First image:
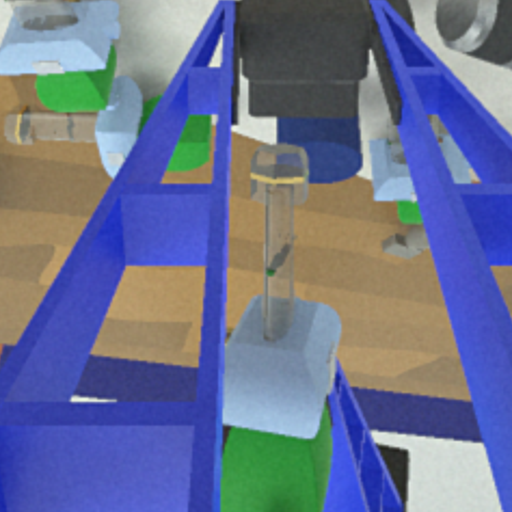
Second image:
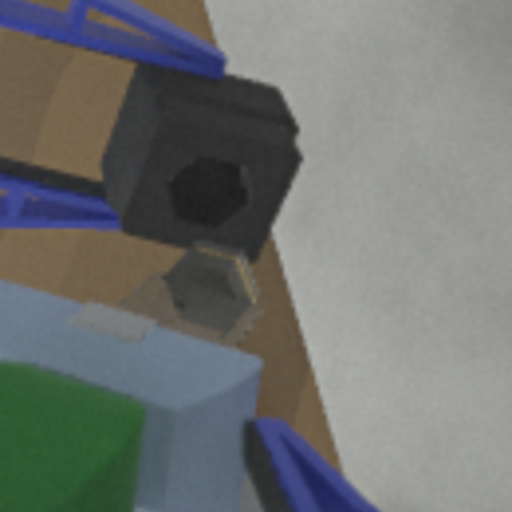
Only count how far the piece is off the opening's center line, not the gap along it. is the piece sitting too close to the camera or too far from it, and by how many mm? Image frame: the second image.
too far from the camera, 3.3 mm
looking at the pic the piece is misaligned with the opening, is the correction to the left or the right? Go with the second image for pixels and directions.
to the right
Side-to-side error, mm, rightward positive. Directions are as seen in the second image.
-2.2 mm
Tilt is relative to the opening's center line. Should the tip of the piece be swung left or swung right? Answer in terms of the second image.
It should be swung left.
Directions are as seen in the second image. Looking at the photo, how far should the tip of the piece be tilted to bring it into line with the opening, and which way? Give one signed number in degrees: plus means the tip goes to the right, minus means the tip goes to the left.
-25°
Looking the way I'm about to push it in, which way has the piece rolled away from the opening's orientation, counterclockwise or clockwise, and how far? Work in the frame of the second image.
Counterclockwise, 14°.
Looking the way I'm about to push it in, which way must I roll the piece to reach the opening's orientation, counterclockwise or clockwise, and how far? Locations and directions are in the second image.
Clockwise, 14°.
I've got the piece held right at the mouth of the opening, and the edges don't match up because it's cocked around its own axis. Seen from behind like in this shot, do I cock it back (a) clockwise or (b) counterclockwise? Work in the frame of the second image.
a
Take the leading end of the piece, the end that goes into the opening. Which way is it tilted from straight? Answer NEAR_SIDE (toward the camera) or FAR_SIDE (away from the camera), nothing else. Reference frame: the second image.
FAR_SIDE
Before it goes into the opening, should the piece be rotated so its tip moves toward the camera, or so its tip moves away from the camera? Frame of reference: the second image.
It should be rotated so its tip moves toward the camera.
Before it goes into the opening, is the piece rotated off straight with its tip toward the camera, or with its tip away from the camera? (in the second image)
It's rotated with its tip away from the camera.
